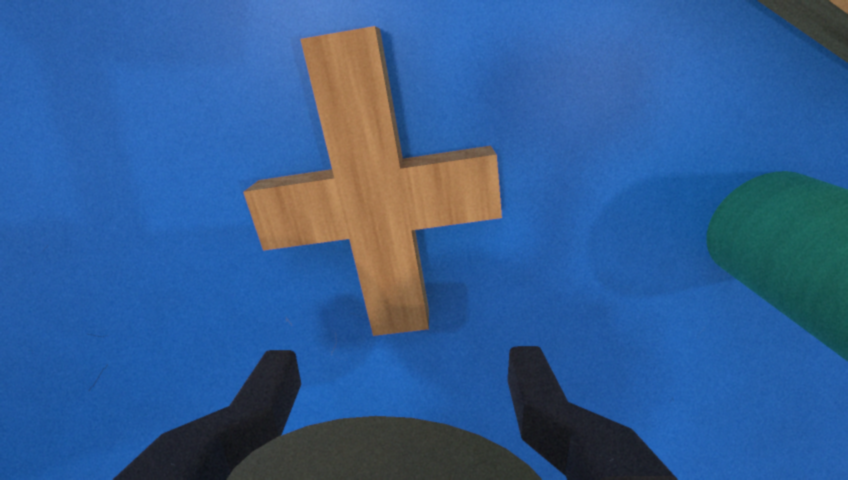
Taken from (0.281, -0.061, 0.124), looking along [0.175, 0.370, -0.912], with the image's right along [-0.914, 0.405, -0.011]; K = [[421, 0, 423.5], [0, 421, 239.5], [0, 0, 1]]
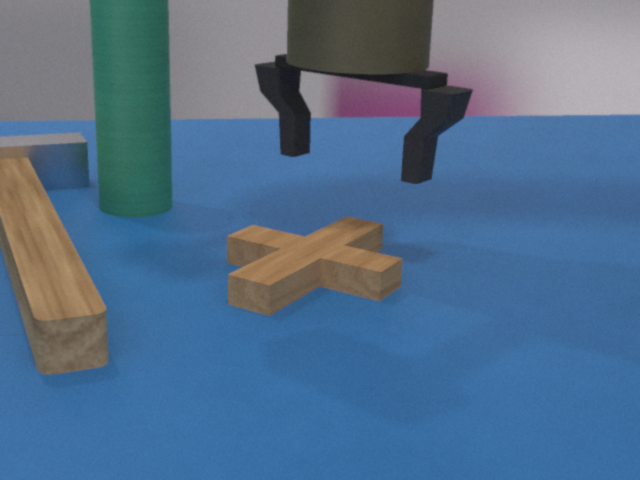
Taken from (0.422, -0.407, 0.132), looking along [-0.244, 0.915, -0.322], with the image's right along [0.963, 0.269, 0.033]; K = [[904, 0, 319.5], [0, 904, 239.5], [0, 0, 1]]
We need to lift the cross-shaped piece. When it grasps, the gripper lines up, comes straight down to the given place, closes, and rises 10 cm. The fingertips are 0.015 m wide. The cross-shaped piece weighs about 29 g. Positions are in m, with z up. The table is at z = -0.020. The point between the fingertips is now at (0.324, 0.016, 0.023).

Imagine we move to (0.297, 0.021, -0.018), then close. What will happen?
A finger hits the cross-shaped piece on the way in.
